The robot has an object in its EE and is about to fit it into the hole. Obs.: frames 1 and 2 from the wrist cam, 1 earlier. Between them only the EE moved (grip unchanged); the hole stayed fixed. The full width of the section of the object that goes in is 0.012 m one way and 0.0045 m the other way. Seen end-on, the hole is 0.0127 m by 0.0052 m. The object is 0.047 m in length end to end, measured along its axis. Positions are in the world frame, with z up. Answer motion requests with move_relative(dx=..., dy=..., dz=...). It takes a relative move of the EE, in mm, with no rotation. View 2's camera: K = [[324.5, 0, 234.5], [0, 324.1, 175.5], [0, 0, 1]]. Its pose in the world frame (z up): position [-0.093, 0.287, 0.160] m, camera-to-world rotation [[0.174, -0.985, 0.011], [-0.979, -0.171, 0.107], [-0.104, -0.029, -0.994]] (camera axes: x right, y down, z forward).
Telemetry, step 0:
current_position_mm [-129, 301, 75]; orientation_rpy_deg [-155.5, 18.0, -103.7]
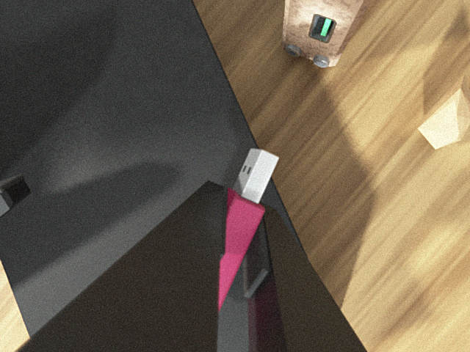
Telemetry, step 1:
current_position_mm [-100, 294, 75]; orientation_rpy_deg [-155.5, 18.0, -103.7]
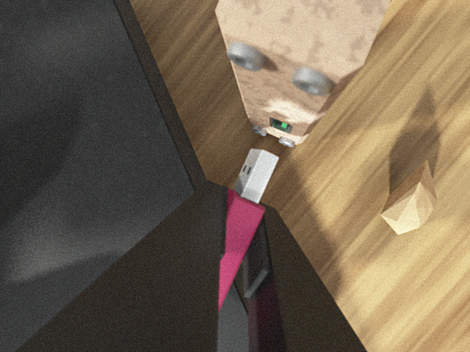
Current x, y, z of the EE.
[-100, 294, 75]
